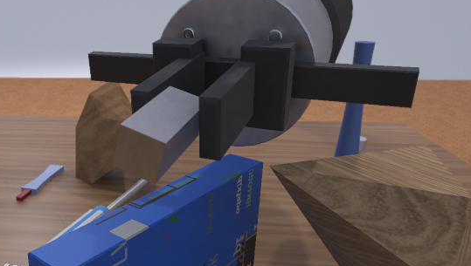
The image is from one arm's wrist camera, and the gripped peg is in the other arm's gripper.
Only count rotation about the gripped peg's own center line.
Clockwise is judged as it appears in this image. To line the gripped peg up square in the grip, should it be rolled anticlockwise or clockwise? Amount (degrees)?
anticlockwise, 16°
